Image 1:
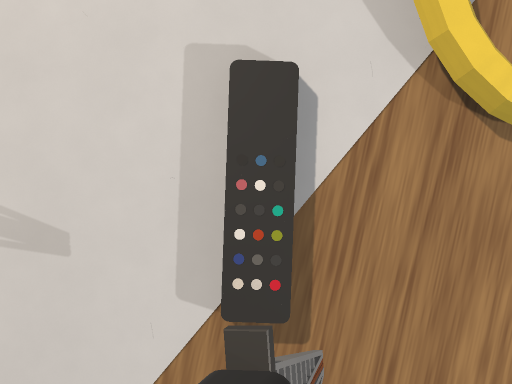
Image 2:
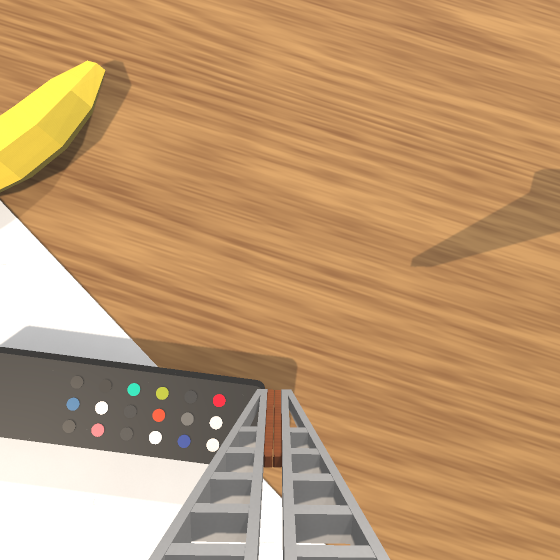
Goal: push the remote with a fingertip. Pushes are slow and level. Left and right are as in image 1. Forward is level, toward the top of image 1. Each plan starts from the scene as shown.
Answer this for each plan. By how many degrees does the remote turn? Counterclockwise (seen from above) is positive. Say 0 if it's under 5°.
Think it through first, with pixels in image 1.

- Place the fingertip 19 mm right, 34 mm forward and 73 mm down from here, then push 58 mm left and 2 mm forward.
Center of mass: (259, 191)
Path: (335, 275) to (247, 272)
Looking along the push, its line passes 54 mm left of the center of mass.
Pushing on the left turns it clockwise.
Answer: -19

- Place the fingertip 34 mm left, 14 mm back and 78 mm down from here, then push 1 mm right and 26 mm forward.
Center of mass: (259, 191)
Path: (255, 346) to (256, 307)
Looking along the push, its line passes 1 mm right of the center of mass.
That leaves almost no lever to turn it.
Answer: 0

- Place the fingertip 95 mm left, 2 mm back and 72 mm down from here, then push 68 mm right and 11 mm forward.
Center of mass: (259, 191)
Path: (161, 330) to (265, 313)
Looking along the push, its line passes 79 mm right of the center of mass.
Pushing on the right turns it counterclockwise.
Answer: 14

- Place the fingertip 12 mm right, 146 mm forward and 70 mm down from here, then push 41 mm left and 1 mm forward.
Center of mass: (259, 191)
Path: (325, 105) to (263, 102)
Looking along the push, its line passes 58 mm right of the center of mass.
Pushing on the right turns it counterclockwise.
Answer: 14

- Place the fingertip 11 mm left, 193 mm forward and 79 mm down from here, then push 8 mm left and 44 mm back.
Center of mass: (259, 191)
Path: (288, 37) to (276, 103)
The line of the push goes through the center of mass.
That leaves almost no lever to turn it.
Answer: 0

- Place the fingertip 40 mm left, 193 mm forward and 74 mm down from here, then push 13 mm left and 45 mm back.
Center of mass: (259, 191)
Path: (246, 35) to (225, 103)
Looking along the push, its line passes 38 mm right of the center of mass.
Pushing on the right turns it counterclockwise.
Answer: 10
